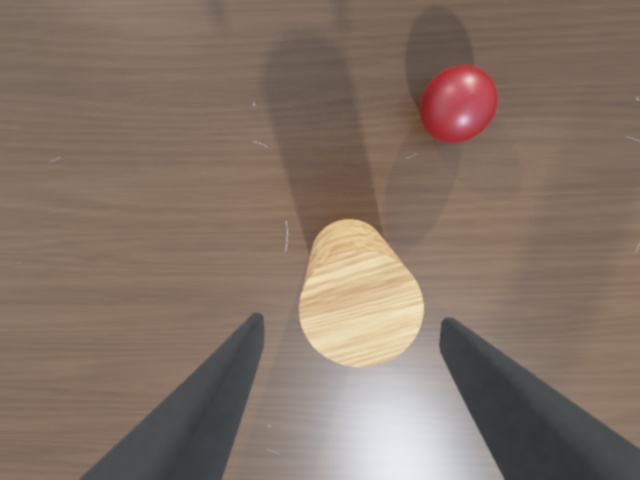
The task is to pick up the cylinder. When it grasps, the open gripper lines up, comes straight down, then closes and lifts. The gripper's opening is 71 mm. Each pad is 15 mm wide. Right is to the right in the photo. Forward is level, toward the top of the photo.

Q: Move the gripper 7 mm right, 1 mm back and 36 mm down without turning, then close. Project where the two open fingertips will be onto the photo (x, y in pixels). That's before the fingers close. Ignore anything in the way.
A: [291, 298] and [430, 301]

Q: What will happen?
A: It's held firmly, and lifts cleanly.

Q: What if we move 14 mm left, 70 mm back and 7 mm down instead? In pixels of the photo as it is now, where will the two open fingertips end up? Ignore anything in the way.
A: [243, 458] and [394, 464]

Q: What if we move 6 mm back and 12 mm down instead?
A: [270, 329] and [430, 333]

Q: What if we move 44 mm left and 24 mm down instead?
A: [184, 305] and [331, 308]

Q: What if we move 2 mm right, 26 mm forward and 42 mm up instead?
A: [239, 314] and [510, 320]
